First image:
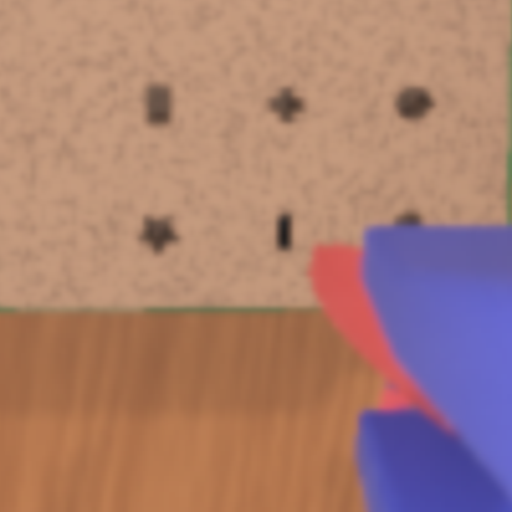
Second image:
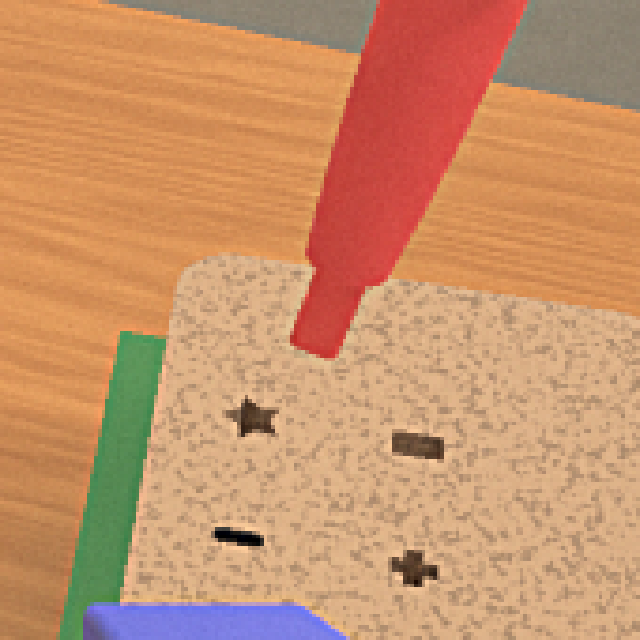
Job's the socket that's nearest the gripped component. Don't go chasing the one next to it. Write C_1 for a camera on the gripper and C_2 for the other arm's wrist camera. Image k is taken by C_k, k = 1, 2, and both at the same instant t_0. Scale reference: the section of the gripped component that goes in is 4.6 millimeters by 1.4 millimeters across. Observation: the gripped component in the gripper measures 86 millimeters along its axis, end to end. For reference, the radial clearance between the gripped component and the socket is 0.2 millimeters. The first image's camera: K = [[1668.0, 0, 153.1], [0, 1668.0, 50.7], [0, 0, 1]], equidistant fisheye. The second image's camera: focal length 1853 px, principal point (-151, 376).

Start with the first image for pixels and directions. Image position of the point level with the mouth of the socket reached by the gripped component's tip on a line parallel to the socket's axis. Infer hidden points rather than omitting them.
(293, 212)
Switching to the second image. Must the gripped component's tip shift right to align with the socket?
no
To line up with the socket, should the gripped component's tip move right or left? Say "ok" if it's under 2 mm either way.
left
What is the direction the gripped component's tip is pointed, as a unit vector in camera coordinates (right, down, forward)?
[-0.06, 0.63, 0.77]
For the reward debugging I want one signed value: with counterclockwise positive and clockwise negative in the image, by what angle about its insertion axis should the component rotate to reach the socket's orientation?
12°
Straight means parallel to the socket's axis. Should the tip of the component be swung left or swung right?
It should be swung right.
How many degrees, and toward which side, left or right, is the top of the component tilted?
6 degrees, right
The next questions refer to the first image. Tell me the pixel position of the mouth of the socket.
(284, 232)
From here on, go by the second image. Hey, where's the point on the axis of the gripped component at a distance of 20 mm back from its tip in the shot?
(375, 192)
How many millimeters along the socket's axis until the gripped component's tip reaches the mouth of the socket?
28.7 mm
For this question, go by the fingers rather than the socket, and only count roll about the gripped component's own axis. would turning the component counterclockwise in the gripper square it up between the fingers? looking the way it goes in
yes
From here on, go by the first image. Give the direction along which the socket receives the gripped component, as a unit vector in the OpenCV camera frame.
[-0.02, -0.11, 0.99]
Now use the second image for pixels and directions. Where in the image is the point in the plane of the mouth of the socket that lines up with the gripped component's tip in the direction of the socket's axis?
(264, 549)
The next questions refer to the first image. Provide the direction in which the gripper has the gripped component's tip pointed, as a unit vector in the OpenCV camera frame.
[-0.09, -0.02, 1.00]
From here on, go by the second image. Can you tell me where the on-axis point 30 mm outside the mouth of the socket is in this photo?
(284, 325)
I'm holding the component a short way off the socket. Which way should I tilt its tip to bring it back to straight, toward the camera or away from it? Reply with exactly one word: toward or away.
toward
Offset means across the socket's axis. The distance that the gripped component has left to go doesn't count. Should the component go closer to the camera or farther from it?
Farther
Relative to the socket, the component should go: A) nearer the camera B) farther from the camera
B
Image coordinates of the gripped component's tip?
(312, 348)
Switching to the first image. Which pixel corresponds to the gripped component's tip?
(316, 261)
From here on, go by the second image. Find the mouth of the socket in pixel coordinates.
(237, 536)
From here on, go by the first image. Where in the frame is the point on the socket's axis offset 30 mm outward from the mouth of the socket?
(308, 286)
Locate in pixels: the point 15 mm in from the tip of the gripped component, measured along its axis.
(341, 280)
